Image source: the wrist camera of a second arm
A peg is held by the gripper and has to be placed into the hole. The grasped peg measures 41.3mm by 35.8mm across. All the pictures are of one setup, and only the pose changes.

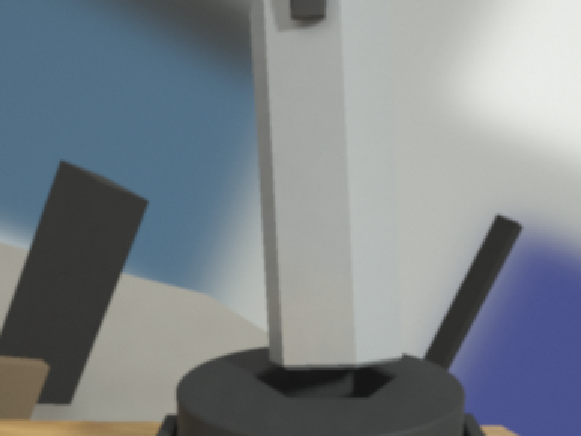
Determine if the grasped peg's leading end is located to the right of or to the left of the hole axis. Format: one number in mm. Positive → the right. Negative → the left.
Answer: +3

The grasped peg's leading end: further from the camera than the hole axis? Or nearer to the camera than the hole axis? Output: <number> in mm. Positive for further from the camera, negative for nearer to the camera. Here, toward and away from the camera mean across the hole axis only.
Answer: 0

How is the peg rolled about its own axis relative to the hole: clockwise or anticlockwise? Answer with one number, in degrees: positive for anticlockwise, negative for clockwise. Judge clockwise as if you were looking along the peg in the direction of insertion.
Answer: -16

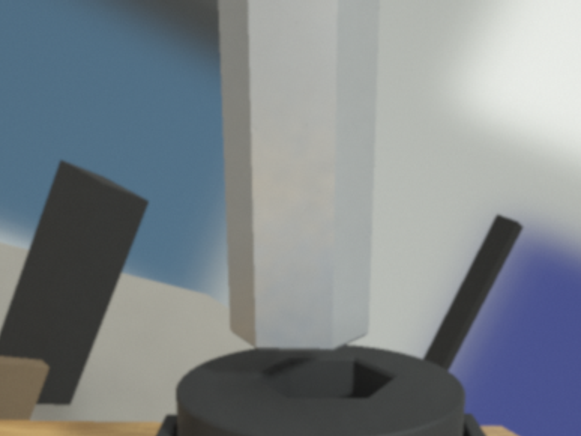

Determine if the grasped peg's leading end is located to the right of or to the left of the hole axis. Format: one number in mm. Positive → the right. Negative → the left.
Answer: -8

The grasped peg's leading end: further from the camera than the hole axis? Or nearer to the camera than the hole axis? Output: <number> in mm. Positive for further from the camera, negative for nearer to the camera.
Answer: -1

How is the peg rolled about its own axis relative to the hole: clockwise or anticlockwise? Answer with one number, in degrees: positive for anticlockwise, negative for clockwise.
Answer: -5
